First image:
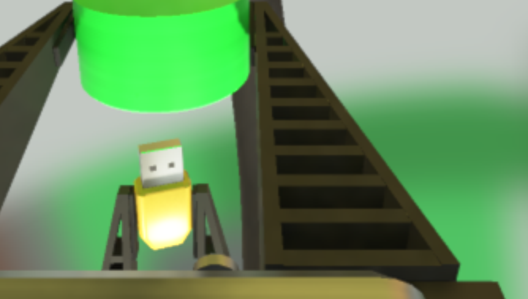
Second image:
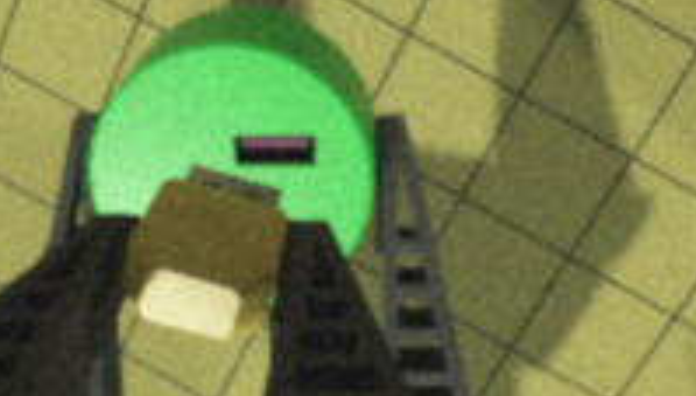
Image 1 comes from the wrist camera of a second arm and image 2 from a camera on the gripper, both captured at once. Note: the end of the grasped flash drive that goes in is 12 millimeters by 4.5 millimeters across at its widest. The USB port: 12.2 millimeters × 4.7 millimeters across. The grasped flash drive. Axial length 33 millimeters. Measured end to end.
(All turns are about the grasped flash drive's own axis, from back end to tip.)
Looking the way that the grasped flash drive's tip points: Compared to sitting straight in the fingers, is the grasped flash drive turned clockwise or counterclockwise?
clockwise
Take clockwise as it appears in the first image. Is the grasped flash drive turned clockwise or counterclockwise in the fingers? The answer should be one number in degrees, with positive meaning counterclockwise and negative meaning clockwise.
+15
